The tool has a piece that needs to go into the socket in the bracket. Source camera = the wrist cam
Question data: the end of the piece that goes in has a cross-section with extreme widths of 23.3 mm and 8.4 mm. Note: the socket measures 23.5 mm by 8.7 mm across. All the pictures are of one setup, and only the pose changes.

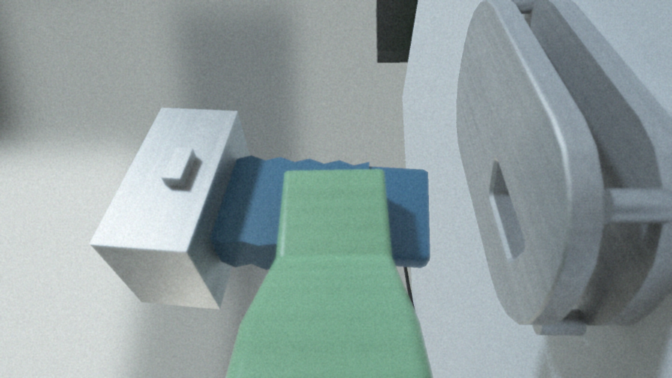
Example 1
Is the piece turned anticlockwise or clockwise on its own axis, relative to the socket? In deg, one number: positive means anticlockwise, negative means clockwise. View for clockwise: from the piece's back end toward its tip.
-6
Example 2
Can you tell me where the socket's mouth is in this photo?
x=503, y=212

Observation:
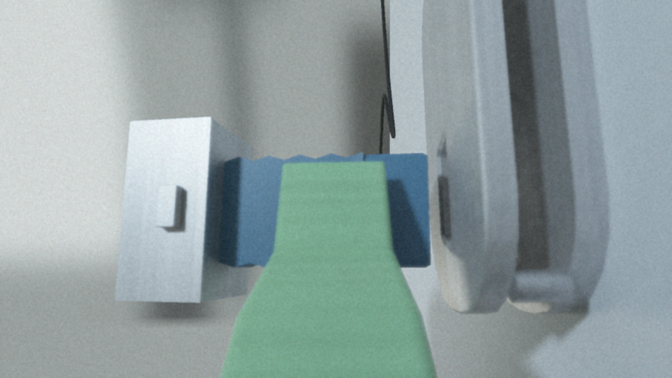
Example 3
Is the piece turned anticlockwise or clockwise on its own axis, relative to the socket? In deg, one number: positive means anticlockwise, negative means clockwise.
0
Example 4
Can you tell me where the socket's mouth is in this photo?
x=443, y=191

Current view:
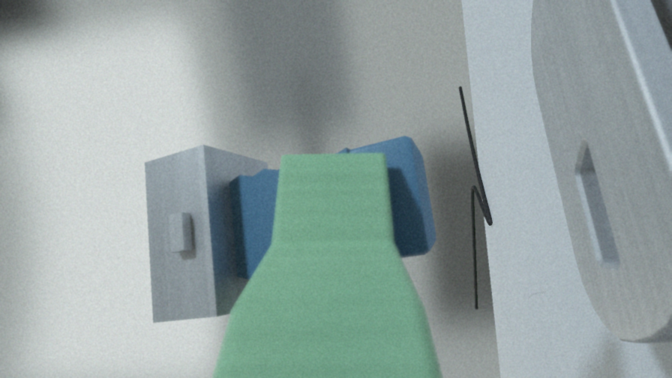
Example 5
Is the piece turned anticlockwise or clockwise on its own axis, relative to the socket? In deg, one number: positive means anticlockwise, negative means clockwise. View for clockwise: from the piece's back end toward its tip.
-16
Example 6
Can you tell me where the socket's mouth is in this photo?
x=593, y=206

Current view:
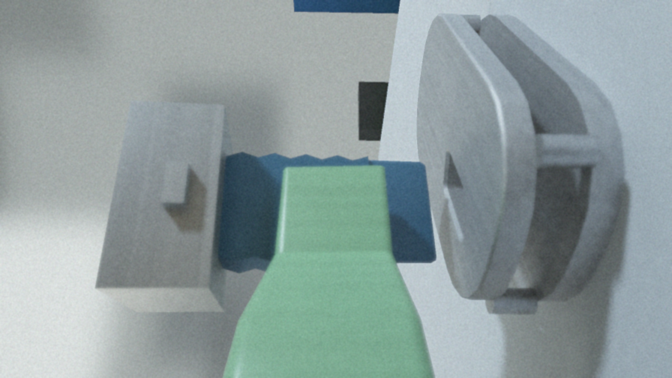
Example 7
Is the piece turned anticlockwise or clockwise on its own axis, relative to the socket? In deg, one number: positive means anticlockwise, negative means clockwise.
-30
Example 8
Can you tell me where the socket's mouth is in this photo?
x=454, y=195

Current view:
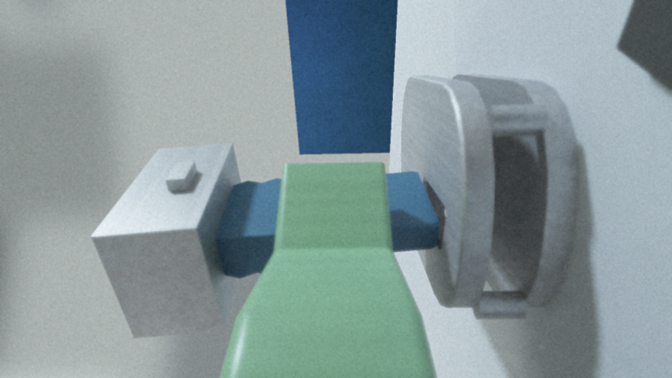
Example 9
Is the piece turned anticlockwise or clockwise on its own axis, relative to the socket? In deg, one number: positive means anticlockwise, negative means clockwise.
-13
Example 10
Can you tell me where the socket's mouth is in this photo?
x=432, y=212

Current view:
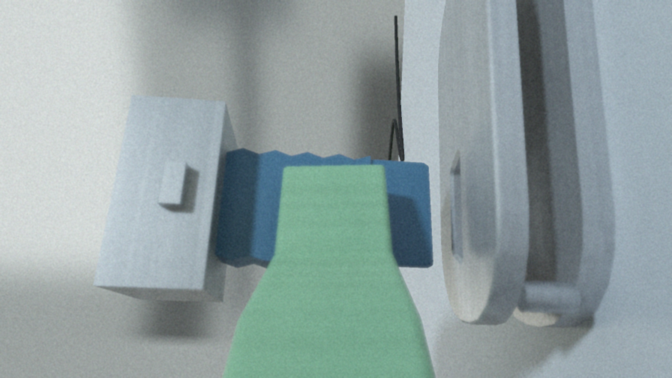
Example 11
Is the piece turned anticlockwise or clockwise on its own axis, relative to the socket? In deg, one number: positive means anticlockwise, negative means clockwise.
7
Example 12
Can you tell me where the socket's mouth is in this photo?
x=455, y=207

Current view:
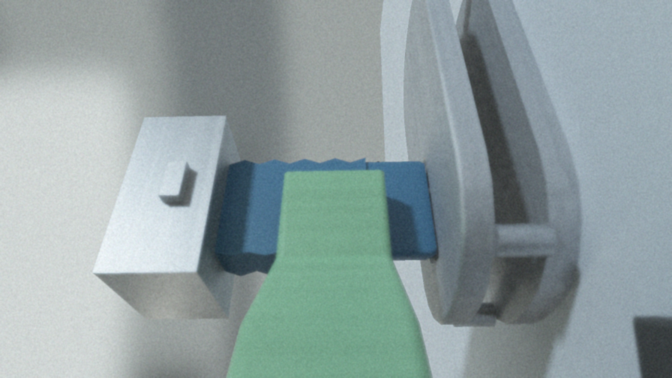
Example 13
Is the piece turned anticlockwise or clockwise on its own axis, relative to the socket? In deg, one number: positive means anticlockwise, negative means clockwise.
0
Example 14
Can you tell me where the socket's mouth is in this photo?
x=428, y=213

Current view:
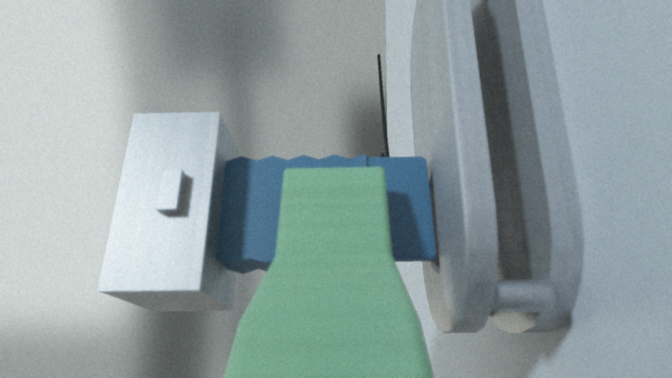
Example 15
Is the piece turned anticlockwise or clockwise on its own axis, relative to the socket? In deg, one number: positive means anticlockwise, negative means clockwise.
6
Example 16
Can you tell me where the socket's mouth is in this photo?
x=431, y=218
